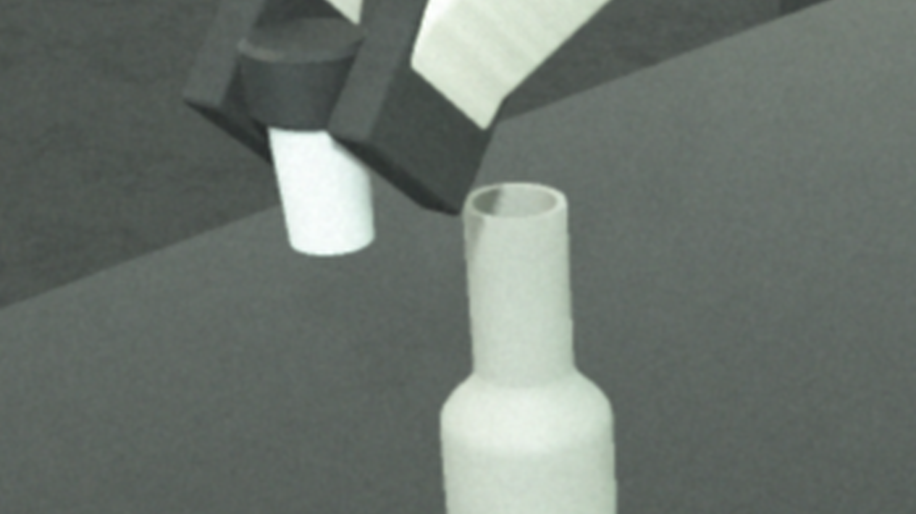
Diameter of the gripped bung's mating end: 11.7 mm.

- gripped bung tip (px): x=332, y=238
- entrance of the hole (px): x=514, y=201
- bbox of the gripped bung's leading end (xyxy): [291, 224, 373, 254]
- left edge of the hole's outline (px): x=471, y=203
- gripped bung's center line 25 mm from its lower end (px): x=308, y=50
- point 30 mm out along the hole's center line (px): x=503, y=2
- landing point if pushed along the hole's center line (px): x=339, y=310
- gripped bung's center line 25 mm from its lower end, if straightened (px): x=313, y=51
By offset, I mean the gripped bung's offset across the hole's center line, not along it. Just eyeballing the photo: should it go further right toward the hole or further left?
It should go further right.
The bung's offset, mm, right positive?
-24.6 mm
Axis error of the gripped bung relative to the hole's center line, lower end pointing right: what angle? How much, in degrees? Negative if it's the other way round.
+1
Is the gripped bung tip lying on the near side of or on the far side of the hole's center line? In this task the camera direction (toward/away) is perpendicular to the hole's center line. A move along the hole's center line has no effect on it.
near side
